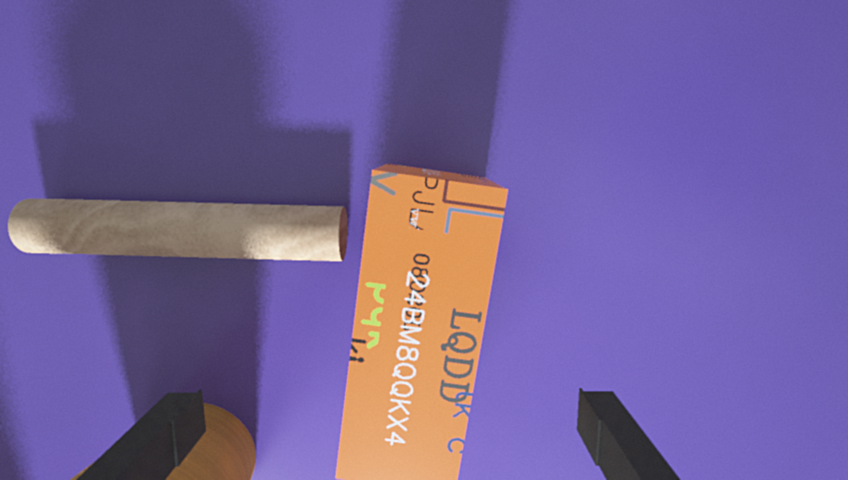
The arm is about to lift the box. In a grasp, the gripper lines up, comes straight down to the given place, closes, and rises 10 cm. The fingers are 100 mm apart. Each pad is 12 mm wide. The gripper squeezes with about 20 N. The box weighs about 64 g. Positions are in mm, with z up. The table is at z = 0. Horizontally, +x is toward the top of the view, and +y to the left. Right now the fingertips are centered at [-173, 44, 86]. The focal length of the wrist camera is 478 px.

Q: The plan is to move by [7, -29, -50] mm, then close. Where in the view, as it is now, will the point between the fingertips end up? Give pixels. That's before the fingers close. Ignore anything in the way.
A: [480, 318]

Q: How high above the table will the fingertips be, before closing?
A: 37 mm

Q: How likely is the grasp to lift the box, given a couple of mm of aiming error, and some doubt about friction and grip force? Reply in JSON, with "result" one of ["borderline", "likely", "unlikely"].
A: {"result": "likely"}
